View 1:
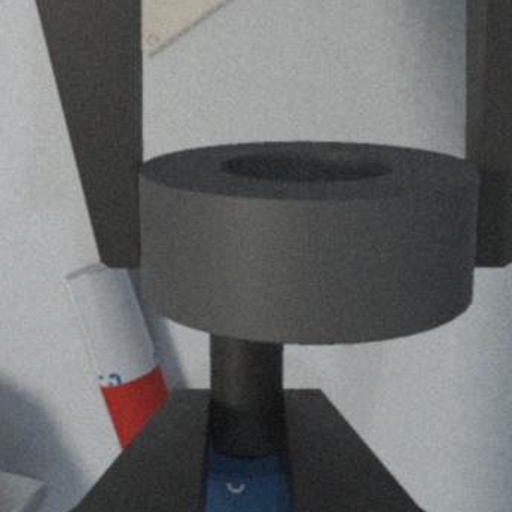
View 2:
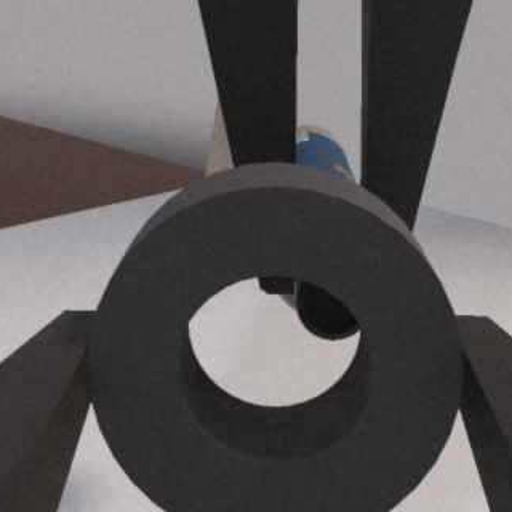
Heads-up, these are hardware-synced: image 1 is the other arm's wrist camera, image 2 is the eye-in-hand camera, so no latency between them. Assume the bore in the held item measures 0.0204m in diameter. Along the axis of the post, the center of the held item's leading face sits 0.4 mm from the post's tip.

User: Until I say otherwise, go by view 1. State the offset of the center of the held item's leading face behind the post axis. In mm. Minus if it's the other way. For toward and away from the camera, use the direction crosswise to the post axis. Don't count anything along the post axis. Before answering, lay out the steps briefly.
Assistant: View 1: leading end at [305, 287], post at [246, 295]
View 2: leading end at [274, 324], post at [334, 307]
Let g be the gap along the axis, d the offset away from view 1's camera, and s the offset to the right in view 1
s ≈ 7.0 mm
In view 1 it looks 1.0 mm out along the axis: 0.95 g + 0.31 d - 0.01 s = 1.0
In view 2 it looks 0.8 mm out along the axis: 0.31 g + 0.93 d - 0.21 s = 0.8
Solving: g = 0.4 mm, d = 2.3 mm
So: 2.3
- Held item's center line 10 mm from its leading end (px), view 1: [305, 206]
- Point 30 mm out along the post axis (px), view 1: [245, 38]
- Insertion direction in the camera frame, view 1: [0.01, 0.98, 0.22]
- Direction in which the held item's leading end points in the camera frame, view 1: [0.01, 0.98, 0.22]
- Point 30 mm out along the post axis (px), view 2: [353, 412]
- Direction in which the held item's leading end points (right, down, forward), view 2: [0.04, -0.13, 0.99]
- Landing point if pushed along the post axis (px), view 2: [274, 323]
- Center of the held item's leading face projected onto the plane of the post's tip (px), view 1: [305, 290]
